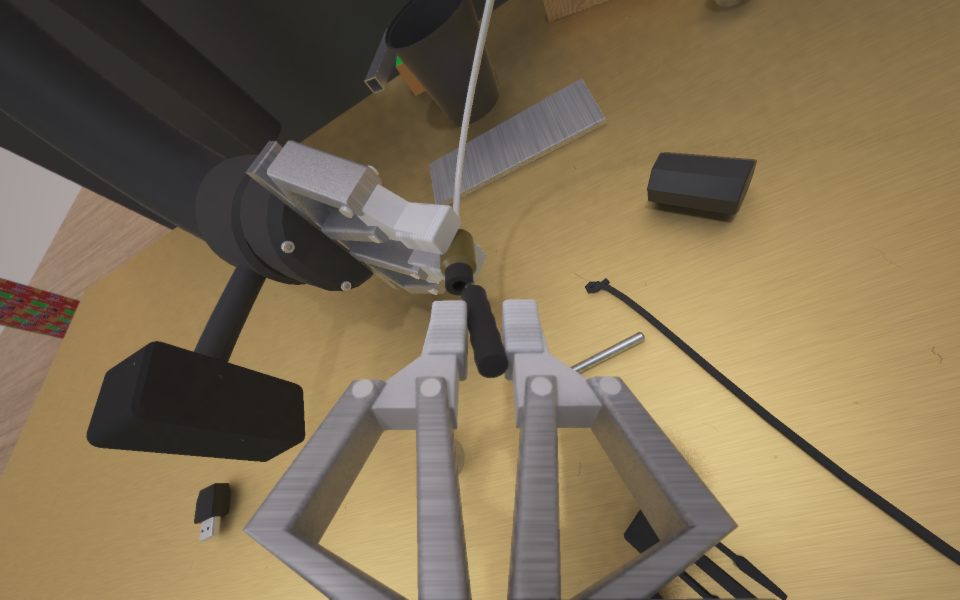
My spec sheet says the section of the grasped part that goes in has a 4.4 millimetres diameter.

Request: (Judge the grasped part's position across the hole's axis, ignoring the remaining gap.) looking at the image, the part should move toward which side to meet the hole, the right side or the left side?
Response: the left side
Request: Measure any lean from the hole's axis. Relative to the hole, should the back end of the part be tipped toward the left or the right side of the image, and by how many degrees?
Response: Toward the left side, 5 degrees
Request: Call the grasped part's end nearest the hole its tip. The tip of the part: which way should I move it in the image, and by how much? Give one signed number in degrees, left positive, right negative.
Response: -5°
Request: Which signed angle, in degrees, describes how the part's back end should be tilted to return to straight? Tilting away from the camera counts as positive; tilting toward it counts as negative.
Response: +18°
